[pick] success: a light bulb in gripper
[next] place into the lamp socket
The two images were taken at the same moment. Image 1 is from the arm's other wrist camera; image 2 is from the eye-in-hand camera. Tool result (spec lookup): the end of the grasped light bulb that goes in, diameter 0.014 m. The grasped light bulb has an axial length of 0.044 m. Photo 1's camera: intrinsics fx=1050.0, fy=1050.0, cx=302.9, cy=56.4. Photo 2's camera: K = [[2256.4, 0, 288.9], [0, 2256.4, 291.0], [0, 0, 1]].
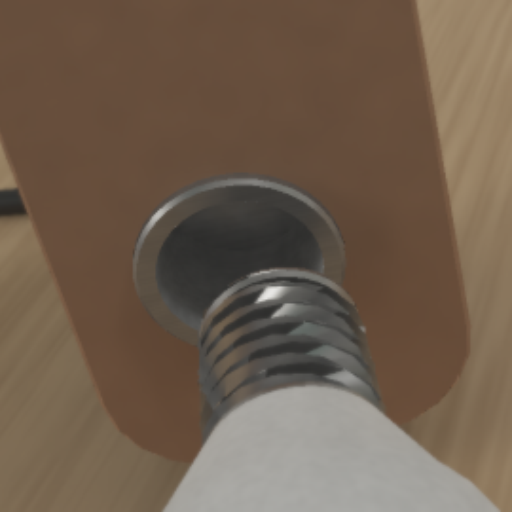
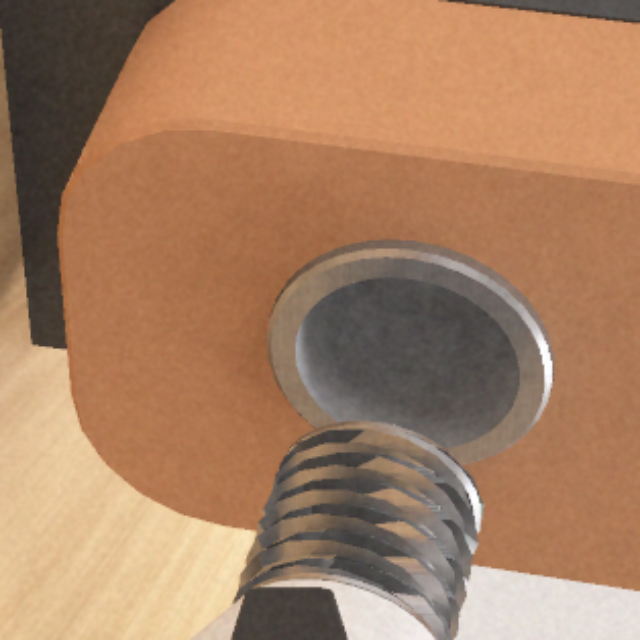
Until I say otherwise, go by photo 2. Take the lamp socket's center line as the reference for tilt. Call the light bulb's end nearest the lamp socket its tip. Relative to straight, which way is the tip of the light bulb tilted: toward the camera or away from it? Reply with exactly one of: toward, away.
toward

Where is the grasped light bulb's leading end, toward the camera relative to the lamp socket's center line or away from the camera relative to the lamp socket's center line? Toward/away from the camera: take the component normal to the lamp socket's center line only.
Away

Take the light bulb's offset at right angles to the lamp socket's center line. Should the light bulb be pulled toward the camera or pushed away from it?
pulled

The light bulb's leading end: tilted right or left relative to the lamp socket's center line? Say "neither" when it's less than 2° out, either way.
neither
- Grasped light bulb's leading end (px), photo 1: [279, 329]
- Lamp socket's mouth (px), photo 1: [240, 272]
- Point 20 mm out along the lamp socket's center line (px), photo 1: [246, 438]
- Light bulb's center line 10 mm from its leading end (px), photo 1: [292, 419]
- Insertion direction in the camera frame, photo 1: [-0.08, -0.43, 0.90]
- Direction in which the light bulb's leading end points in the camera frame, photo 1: [-0.12, -0.44, 0.89]
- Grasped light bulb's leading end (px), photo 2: [380, 490]
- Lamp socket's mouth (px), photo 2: [406, 366]
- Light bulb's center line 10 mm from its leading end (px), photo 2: [347, 607]
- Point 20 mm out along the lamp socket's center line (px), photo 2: [349, 583]
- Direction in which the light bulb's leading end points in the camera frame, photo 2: [0.23, -0.66, 0.72]
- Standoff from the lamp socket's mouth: 8.8 mm
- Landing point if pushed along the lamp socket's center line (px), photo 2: [404, 400]
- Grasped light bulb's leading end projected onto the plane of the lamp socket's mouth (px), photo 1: [274, 265]

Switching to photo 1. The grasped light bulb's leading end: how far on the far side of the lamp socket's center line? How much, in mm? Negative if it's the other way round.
-0.5
